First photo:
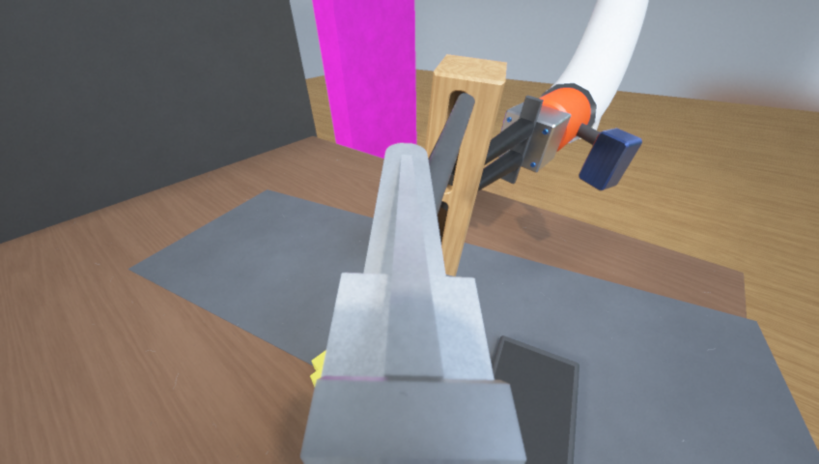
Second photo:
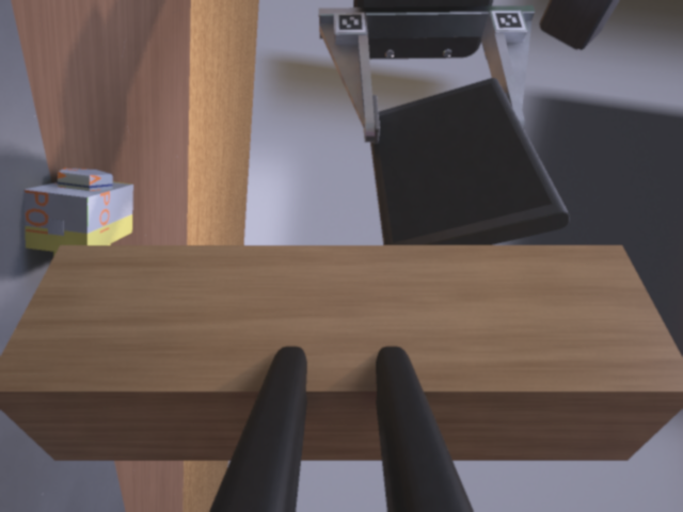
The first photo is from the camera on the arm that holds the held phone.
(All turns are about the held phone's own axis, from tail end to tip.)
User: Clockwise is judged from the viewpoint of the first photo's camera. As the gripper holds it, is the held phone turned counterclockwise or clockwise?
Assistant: clockwise
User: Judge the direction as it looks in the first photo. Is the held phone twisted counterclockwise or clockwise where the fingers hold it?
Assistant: clockwise
